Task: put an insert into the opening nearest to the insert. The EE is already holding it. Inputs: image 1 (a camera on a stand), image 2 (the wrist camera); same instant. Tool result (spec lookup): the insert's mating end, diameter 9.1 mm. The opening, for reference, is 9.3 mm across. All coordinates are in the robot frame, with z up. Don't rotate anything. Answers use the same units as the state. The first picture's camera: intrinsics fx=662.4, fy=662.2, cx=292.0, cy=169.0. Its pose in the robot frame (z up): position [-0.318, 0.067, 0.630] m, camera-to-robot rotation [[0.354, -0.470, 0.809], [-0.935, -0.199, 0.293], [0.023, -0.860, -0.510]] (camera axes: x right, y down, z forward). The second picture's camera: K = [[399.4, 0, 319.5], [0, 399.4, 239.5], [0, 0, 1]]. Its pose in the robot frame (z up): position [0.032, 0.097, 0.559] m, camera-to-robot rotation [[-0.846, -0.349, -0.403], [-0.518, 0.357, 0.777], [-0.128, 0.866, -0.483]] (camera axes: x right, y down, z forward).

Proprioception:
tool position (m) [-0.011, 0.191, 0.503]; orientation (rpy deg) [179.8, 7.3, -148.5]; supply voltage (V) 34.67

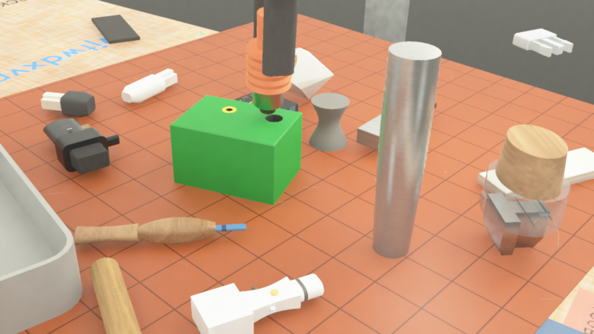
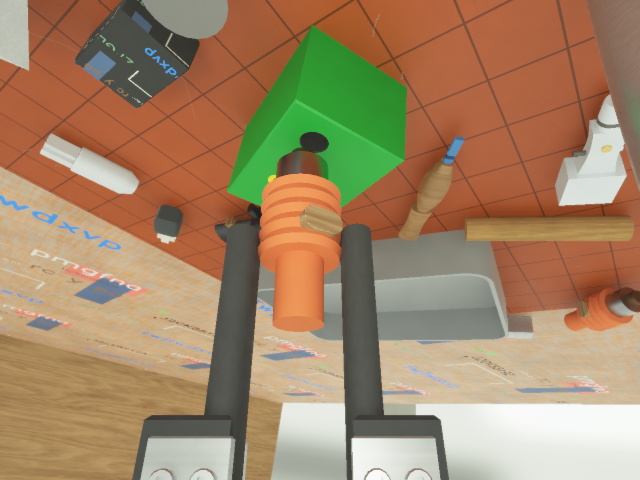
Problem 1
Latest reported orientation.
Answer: [179.8, 7.3, -148.5]

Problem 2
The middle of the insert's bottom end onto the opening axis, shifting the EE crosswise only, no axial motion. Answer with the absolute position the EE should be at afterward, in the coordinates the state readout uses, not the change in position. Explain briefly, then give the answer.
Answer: Now at [-0.011, 0.191, 0.503]
Move by [-0.001, -0.004, 0.000]
x: -0.011 - 0.001 = -0.012
y: 0.191 - 0.004 = 0.187
z: 0.503 + 0.000 = 0.503
So: [-0.012, 0.187, 0.503]
